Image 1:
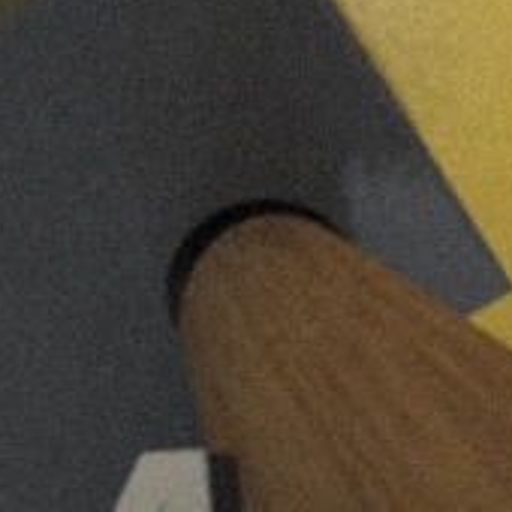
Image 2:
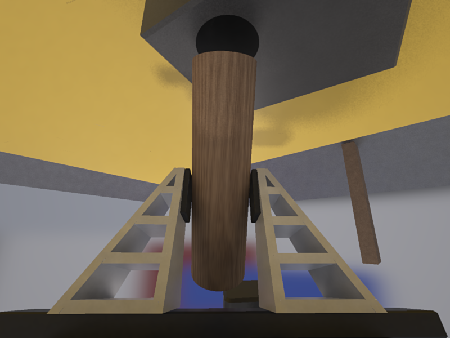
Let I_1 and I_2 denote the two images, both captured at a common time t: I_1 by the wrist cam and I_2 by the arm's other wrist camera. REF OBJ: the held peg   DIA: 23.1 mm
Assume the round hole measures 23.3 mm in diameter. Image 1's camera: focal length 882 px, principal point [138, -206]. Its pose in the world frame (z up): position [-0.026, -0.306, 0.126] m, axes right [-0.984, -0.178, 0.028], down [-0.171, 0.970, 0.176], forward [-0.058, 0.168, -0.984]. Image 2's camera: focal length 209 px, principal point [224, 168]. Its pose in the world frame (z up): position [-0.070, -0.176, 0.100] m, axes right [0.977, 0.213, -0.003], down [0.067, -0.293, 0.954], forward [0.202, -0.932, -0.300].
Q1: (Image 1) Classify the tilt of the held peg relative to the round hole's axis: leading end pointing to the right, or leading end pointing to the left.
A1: left

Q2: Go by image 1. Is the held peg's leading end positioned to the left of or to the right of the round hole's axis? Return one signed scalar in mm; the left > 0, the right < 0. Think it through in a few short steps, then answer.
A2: Leading end at [282, 328], round hole at [262, 287]
Gap along the axis ≈ 7.1 mm
Pushed straight in, it lands at [271, 283]
Its miss has a component of 9.0 px to the right
Scale that way ≈ 8.38 px/mm
Offset = 9.0 / 8.38 = 1.1 mm
=> -1.1

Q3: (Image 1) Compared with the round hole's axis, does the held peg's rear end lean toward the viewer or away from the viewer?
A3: toward
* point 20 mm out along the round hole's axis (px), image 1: [297, 436]
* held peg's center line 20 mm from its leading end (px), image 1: [325, 387]
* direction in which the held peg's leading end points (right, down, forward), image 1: [-0.04, 0.31, 0.95]
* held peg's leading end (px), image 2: [224, 62]
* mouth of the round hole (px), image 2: [227, 46]
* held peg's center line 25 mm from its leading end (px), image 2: [222, 133]
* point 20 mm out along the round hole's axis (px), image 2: [227, 92]
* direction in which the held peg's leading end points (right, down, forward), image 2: [0.03, -0.98, -0.19]
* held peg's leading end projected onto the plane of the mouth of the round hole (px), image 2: [224, 47]
